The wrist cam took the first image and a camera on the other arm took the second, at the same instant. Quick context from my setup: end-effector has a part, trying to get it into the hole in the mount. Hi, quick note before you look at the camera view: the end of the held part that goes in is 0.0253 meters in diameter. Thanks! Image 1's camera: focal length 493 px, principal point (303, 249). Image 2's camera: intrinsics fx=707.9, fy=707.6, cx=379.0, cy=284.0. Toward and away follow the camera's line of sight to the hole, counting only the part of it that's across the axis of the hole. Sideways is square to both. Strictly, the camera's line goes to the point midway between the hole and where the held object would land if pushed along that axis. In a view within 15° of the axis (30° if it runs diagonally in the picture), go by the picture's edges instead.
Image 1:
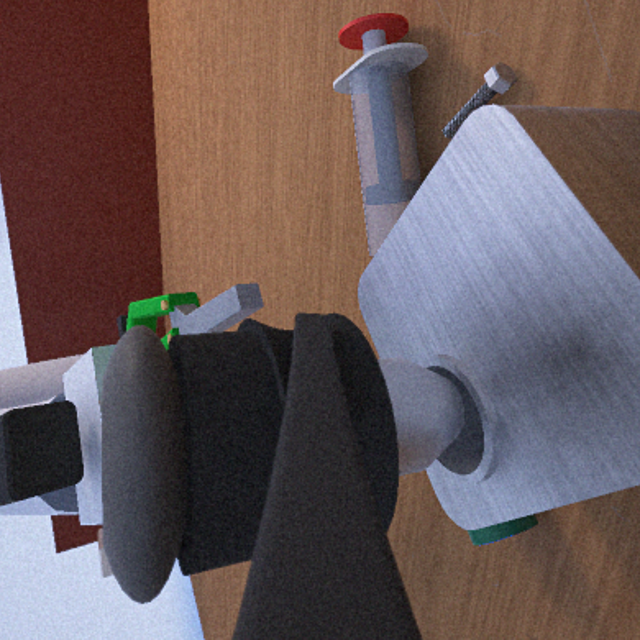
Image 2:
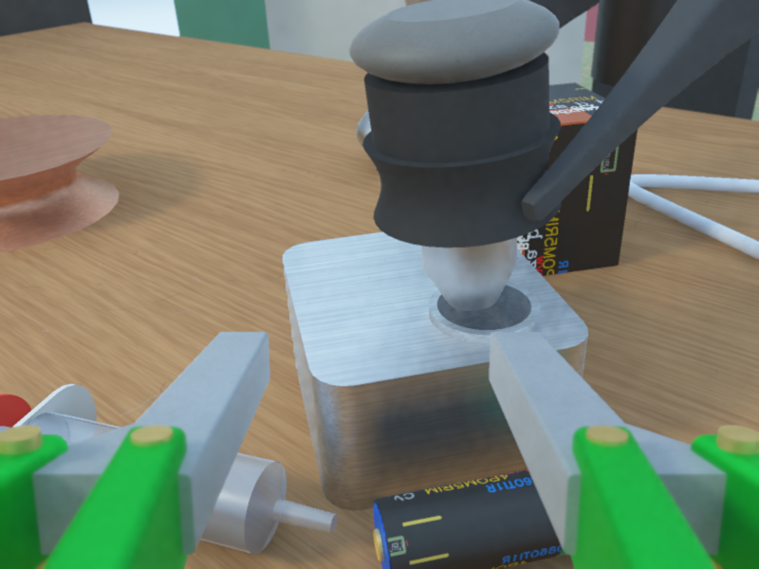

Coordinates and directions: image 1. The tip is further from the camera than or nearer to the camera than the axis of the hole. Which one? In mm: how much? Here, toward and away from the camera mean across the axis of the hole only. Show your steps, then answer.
Image 1: tip at (445, 406), hole at (445, 418)
Image 2: tip at (472, 297), hole at (483, 304)
Let g be the gap along the axis, d the offset away from image 1's camera, and s the offset downward in image 1
s ≈ -2.7 mm
In image 1 it looks -0.9 mm out along the axis: 0.82 g + 0.57 d + 0.01 s = -0.9
In image 2 it looks 1.7 mm out along the axis: 0.86 g - 0.51 d + 0.1 s = 1.7
Solving: g = 0.7 mm, d = -2.6 mm
Final answer: nearer, 2.6 mm
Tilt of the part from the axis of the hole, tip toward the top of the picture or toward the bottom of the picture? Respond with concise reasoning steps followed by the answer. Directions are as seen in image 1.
Tip at (445, 406)
50 mm back along its center line: (241, 437)
If it were straight, that would be at (245, 460)
The difference has a component of 23.6 px toward the top of the picture
At about 5.28 px/mm, that's 23.6 / 5.28 = 4.5 mm
Its rear end leans asin(4.5 / 50) = 5° that way, so its tip points toward the bottom of the picture
Final answer: down
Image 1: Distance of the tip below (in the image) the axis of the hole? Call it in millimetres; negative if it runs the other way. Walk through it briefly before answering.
Tip at (445, 406), hole at (445, 418)
Gap along the axis ≈ 0.8 mm
Pushed straight in, it lands at (448, 406)
Its miss has a component of 11.8 px toward the top of the picture
Scale that way ≈ 4.46 px/mm
Offset = 11.8 / 4.46 = 2.6 mm
Final answer: -2.6
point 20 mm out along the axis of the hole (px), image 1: (375, 438)
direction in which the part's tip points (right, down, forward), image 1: [0.93, -0.01, 0.36]
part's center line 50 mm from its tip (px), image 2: (459, 121)
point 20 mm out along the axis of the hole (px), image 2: (486, 238)
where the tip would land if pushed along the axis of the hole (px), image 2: (472, 300)
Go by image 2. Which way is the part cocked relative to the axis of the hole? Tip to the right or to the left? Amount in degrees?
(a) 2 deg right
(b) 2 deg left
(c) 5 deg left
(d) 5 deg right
d
